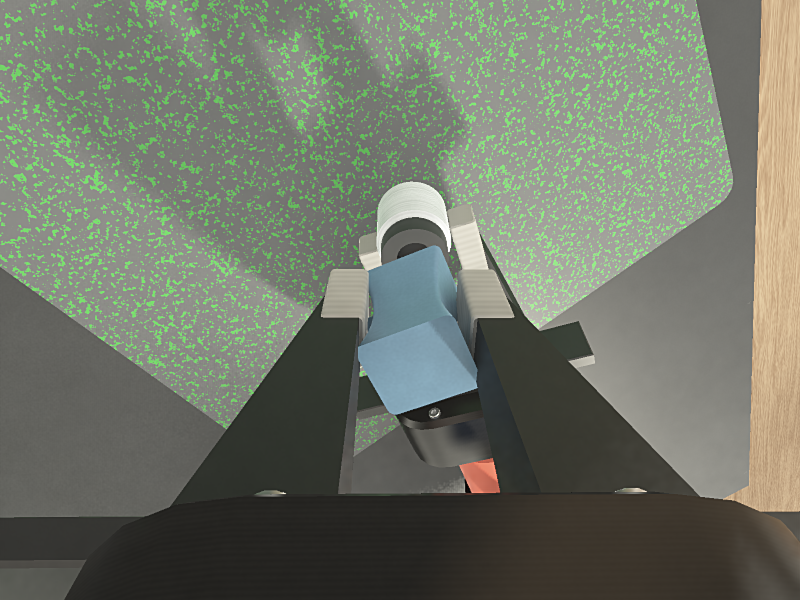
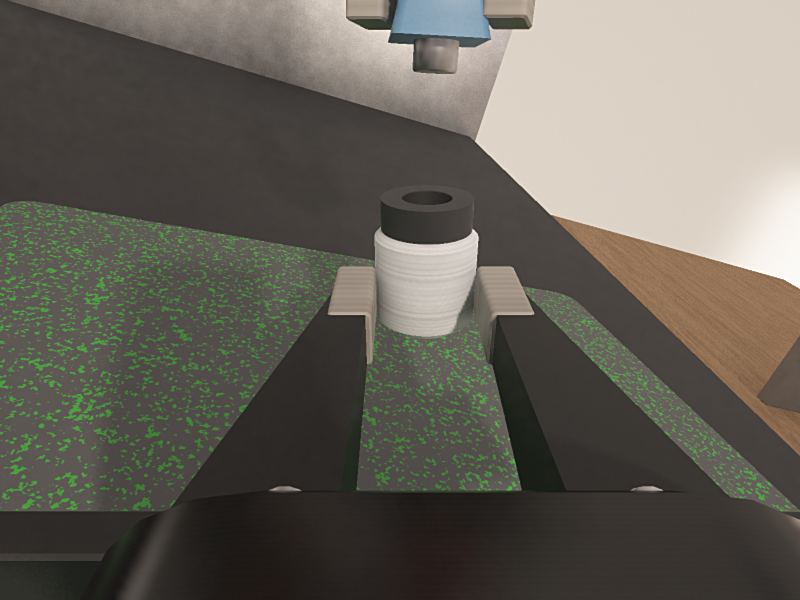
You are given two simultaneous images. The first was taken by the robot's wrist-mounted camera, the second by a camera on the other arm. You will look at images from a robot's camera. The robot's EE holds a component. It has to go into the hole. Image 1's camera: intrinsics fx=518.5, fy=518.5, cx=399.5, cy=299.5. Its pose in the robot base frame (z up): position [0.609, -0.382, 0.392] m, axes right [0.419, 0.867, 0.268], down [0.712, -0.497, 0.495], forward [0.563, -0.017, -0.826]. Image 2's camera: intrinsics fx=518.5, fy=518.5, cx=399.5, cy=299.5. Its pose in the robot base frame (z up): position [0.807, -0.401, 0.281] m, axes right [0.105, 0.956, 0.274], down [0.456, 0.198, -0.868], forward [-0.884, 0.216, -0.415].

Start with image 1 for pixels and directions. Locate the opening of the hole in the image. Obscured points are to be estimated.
(414, 258)
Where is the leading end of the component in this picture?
(412, 278)
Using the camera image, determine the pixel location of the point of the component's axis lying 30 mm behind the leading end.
(418, 345)
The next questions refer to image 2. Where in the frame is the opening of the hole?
(427, 197)
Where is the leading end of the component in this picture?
(434, 72)
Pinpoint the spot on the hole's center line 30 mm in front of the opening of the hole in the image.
(430, 51)
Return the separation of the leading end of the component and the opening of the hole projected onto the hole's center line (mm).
25.4 mm
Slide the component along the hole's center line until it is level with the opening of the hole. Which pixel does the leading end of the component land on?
(431, 185)
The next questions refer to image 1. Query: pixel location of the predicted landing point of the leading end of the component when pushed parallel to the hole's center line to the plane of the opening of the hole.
(409, 229)
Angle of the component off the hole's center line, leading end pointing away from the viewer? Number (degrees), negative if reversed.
7
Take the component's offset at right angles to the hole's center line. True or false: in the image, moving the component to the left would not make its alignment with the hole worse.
False
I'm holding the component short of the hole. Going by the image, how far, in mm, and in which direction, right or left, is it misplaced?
1.2 mm, left
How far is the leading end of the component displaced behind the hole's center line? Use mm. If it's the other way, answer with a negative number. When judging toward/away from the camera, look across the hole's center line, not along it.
-10.7
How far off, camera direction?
10.7 mm too close to the camera.
